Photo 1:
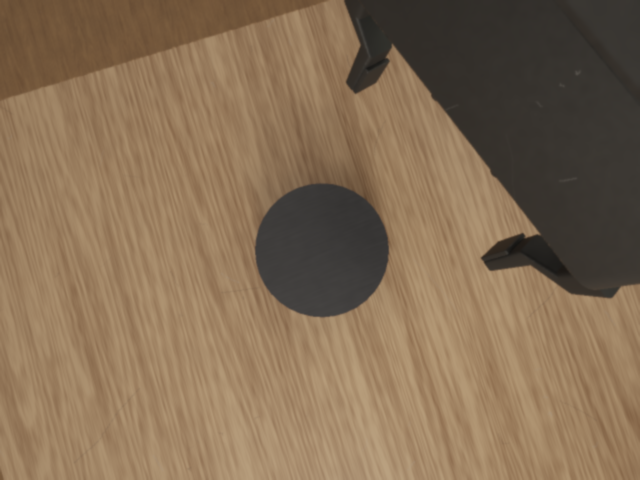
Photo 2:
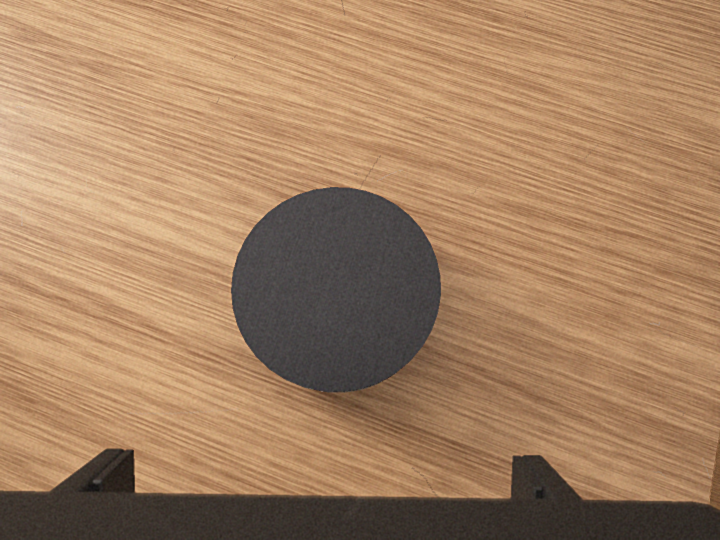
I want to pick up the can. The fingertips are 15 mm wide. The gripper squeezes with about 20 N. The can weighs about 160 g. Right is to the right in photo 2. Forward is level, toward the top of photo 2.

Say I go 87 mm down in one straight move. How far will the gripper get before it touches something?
About 81 mm
